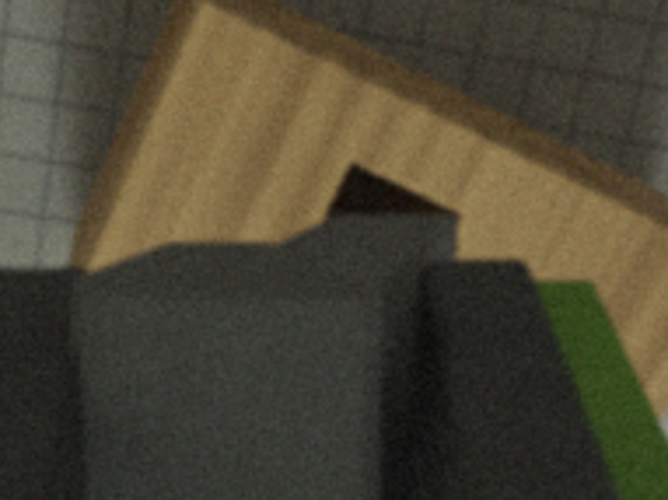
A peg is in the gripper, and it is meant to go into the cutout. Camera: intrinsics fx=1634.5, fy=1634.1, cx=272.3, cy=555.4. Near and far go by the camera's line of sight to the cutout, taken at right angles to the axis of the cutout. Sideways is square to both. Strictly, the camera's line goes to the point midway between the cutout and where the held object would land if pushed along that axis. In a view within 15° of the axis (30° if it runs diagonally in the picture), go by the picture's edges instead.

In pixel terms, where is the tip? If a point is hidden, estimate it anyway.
(395, 278)
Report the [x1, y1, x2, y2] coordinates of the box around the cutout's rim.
[295, 160, 462, 324]
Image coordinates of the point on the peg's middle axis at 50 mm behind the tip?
(329, 339)
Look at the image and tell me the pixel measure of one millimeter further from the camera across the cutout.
7.5
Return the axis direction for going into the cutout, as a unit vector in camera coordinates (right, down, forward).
[-0.07, -0.42, 0.90]
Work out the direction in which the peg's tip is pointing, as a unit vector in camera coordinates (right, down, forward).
[0.19, -0.27, 0.94]
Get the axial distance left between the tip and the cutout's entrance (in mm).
14.6 mm
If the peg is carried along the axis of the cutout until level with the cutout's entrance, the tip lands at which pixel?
(379, 247)
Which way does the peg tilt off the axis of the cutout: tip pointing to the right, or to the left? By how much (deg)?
right, 9°
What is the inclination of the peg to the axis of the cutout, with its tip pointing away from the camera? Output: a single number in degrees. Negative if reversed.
+15
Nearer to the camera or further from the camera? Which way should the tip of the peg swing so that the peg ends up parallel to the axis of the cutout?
nearer
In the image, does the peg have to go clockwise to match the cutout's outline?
Yes.
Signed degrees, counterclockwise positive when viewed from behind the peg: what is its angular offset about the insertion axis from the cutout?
+27
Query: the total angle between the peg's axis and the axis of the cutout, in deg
17°
